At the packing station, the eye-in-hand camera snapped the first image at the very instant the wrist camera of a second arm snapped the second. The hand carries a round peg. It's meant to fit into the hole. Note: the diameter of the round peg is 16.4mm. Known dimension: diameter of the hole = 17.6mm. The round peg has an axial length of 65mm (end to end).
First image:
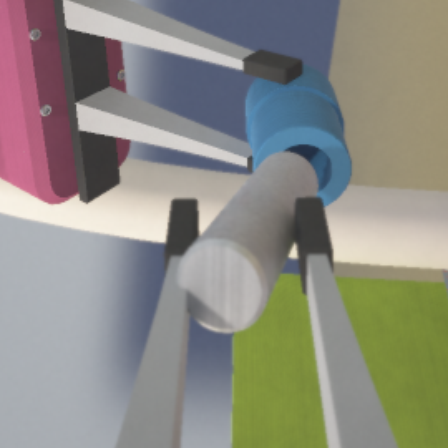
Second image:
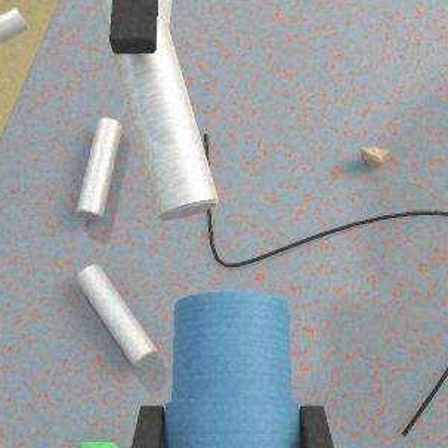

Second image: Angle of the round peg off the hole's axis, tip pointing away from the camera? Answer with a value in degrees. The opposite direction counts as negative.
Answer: +14

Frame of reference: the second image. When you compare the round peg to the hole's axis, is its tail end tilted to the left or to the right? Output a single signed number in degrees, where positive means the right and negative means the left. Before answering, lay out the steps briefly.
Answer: Tip at [189, 212]
30 mm back along its center line: [157, 102]
If it were straight, that would be at [191, 110]
The difference has a component of 32.1 px to the left
At about 3.75 px/mm, that's 32.1 / 3.75 = 8.6 mm
Its tail end leans asin(8.6 / 30) = 17° that way, so its tip points to the right
Answer: -17

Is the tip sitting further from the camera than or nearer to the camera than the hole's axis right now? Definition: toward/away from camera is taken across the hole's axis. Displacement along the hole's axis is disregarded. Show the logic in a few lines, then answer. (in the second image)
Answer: The second image: tip at [189, 212], hole at [231, 305]
The first image: tip at [287, 182], hole at [302, 170]
Let g be the gap along the axis, d the offset away from the second image's camera, and s the offset to the right in the second image
s ≈ -11.1 mm
In the second image it looks 23.8 mm out along the axis: 0.97 g - 0.24 d - 0.01 s = 23.8
In the first image it looks -4.5 mm across the axis (right is positive): 0.99 d - 0.11 s = -4.5
Solving: g = 23.0 mm, d = -5.8 mm
Answer: Nearer

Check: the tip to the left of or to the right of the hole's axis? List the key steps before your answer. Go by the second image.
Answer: Tip at [189, 212], hole at [231, 305]
Gap along the axis ≈ 23.0 mm
Pushed straight in, it lands at [187, 299]
Its miss has a component of 44.4 px to the left
Scale that way ≈ 4.0 px/mm
Offset = 44.4 / 4.0 = 11.1 mm
Answer: Left

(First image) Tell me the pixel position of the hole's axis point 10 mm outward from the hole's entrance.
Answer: [306, 189]

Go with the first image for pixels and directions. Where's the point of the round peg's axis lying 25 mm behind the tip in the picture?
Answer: [267, 212]

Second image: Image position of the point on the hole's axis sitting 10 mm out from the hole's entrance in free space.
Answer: [231, 267]

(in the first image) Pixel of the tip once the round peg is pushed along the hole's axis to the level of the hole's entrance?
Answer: [281, 138]

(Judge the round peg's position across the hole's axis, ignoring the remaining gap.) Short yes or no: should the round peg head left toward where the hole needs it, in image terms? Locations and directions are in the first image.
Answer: No
